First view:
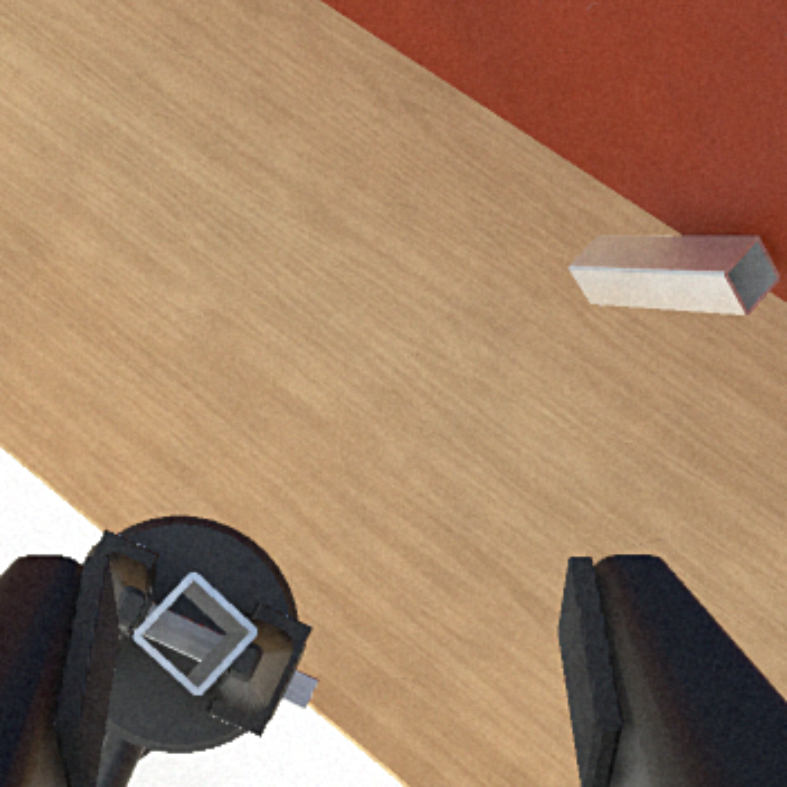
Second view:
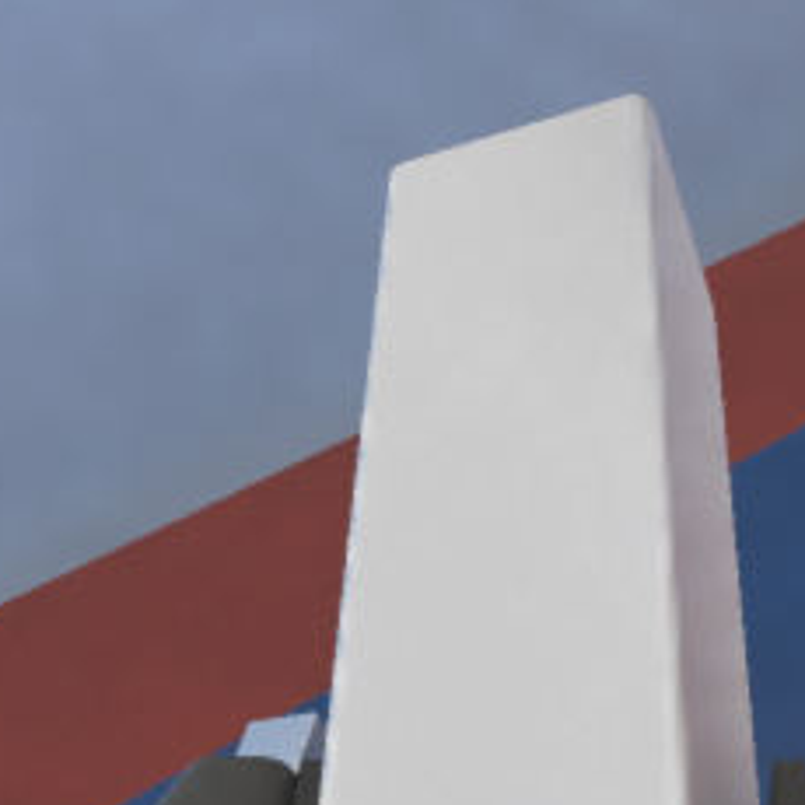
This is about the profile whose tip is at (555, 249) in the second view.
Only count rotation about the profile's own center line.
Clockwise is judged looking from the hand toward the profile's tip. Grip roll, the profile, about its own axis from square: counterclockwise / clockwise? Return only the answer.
Counterclockwise

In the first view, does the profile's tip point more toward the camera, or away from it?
Toward
